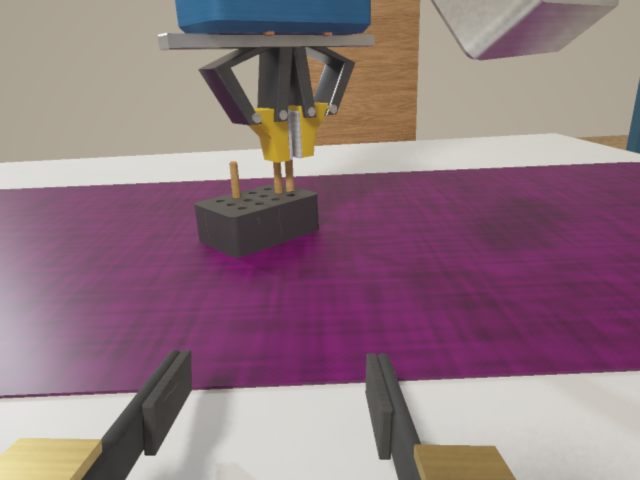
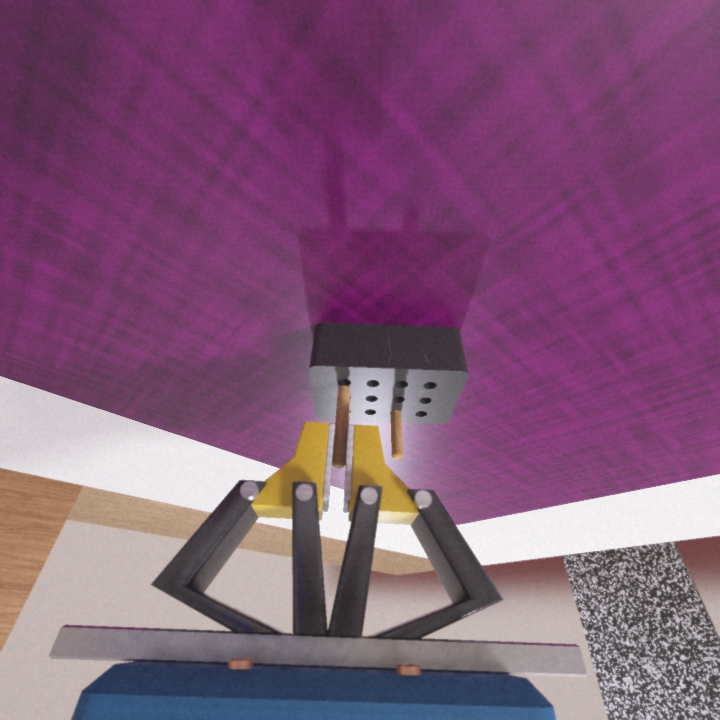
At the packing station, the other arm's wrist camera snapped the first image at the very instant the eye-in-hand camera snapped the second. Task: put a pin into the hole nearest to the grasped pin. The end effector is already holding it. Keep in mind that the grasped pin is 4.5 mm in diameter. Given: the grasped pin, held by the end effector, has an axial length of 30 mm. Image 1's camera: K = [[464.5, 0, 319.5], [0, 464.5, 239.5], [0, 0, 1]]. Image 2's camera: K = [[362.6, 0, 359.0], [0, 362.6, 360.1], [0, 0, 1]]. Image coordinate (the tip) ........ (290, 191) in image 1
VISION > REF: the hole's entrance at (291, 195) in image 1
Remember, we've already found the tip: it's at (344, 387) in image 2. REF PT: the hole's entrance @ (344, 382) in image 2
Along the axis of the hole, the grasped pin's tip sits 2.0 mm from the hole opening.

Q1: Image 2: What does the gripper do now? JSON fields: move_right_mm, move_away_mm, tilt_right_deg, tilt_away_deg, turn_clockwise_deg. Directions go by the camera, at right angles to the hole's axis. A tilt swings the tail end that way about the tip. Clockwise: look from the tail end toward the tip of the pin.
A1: {"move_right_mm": 0.0, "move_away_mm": -0.1, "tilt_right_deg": 0, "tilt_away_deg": 0, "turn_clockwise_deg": 0}
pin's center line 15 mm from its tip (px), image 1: (288, 164)
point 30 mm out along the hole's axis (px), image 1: (287, 139)
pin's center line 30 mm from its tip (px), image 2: (338, 466)
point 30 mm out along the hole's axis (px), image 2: (339, 460)
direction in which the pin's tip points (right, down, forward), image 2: [0.03, -0.79, 0.61]
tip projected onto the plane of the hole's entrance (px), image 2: (344, 382)
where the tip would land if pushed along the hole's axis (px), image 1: (290, 195)
